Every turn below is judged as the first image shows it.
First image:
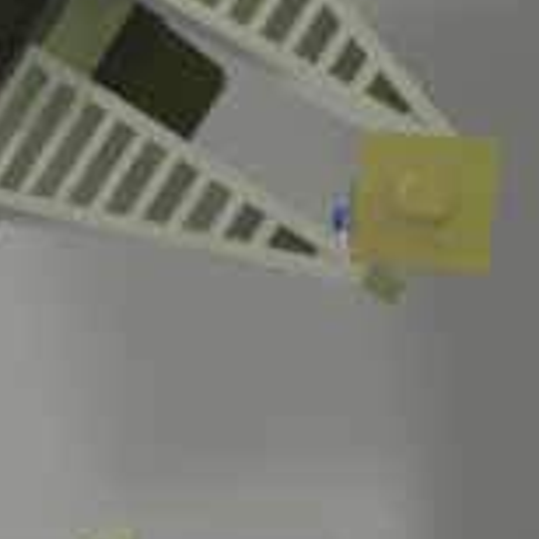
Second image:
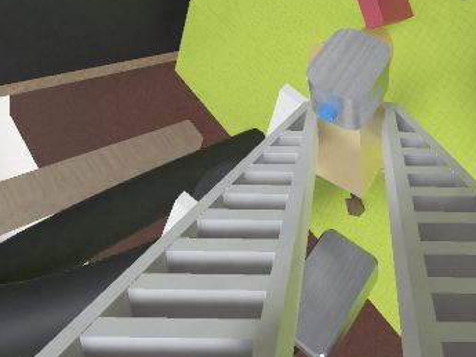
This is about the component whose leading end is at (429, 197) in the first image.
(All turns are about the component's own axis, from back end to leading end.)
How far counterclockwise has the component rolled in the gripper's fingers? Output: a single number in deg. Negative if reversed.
+28.6
